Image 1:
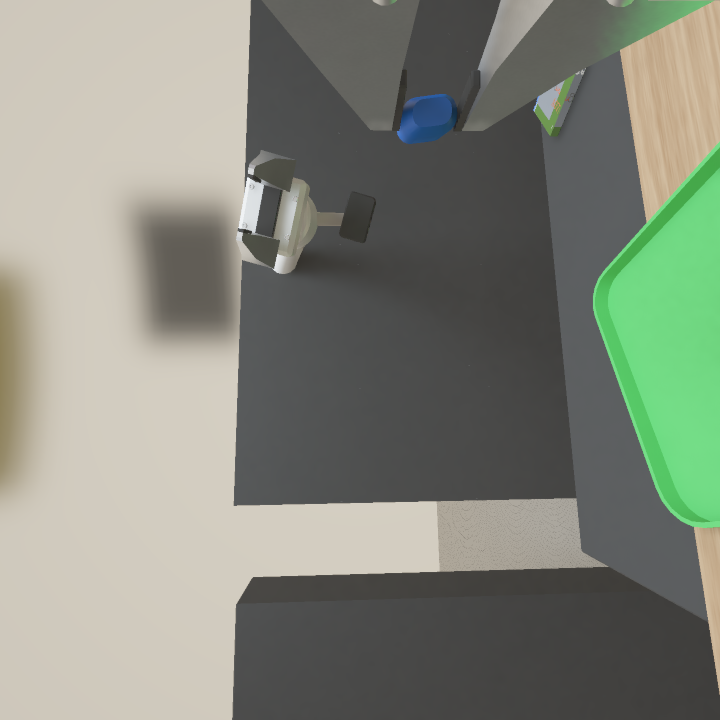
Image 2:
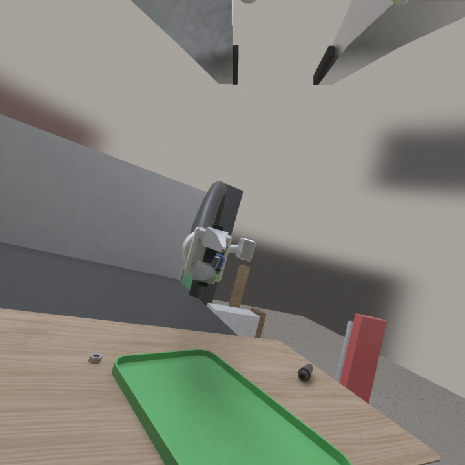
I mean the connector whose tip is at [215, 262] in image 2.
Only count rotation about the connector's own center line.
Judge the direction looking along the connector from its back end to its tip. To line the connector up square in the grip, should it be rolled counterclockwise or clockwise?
clockwise
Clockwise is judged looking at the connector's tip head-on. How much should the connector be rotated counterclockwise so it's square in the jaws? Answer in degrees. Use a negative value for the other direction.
7
